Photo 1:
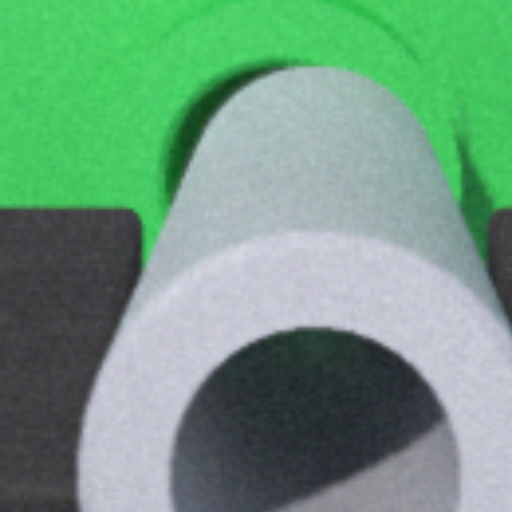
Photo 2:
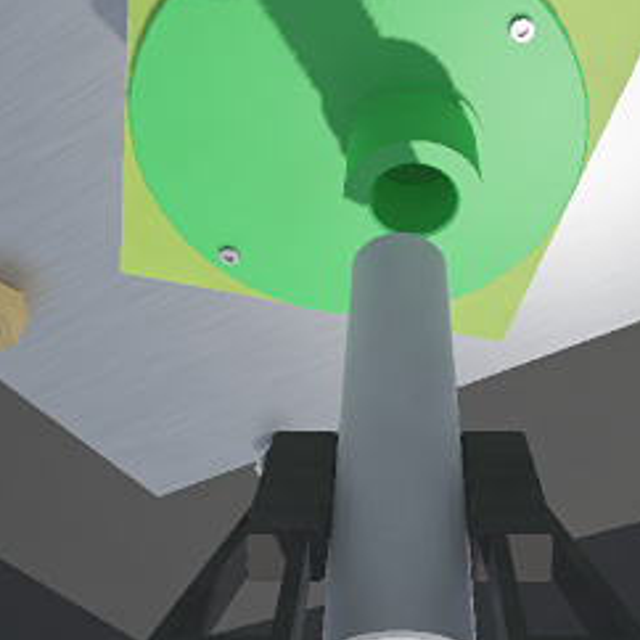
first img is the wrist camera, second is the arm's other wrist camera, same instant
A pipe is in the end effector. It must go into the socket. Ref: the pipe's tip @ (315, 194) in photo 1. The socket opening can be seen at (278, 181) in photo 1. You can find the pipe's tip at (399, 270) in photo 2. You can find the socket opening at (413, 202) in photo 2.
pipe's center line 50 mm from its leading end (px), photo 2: (399, 479)
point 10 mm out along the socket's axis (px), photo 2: (414, 228)
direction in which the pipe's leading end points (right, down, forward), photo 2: [0.00, -0.63, 0.78]
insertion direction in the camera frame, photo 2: [0.00, -0.63, 0.78]
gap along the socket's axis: 22 mm
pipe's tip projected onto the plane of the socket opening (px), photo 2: (399, 209)
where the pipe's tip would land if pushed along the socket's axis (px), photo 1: (315, 157)

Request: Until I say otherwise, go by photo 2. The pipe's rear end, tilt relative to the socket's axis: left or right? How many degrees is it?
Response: 0 degrees

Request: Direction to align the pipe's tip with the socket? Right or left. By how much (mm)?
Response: right, 3 mm

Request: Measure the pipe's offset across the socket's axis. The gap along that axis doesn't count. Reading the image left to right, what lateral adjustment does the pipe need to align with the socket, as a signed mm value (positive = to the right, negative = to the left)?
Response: +3 mm

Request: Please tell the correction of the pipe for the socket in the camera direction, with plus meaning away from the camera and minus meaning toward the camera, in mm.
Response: -2 mm

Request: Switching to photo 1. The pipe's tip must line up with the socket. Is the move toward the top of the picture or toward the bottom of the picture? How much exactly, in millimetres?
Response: down, 2 mm

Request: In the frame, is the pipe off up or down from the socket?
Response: up

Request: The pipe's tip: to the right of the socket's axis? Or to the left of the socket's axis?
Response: right

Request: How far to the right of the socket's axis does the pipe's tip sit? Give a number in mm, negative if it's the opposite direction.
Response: 3
